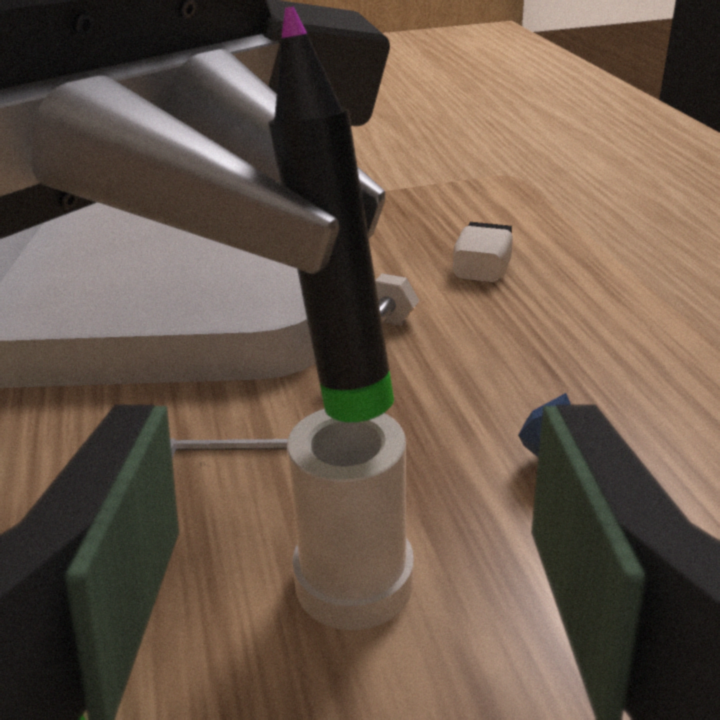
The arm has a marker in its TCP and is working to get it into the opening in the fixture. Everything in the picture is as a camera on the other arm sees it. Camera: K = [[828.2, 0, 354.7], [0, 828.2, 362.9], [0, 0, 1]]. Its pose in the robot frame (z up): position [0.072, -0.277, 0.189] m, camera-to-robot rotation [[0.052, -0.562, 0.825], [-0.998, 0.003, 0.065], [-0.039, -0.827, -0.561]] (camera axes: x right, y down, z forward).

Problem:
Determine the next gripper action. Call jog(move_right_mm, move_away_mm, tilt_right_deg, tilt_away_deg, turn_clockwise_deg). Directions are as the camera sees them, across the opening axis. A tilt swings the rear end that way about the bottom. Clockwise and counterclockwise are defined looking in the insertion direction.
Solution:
jog(-3.9, 0.0, 7, -10, 0)

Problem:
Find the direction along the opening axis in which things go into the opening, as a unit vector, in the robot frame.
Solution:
[0.00, 0.00, -1.00]

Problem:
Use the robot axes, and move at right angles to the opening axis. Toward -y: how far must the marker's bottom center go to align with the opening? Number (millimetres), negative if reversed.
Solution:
-3.9

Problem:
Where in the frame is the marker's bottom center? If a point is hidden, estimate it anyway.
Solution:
[360, 407]

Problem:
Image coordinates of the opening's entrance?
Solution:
[346, 440]

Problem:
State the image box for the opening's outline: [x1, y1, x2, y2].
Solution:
[310, 418, 381, 463]

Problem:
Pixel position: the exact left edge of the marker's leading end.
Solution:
[329, 412]

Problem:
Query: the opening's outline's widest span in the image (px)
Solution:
71 px

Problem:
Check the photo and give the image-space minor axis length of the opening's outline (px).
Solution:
45 px

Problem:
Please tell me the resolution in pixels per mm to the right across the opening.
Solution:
3.9

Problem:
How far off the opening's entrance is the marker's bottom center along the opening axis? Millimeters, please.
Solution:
10.3 mm

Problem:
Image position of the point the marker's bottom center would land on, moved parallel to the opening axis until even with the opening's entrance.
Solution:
[361, 439]

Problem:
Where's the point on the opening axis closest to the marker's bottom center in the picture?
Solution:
[344, 408]
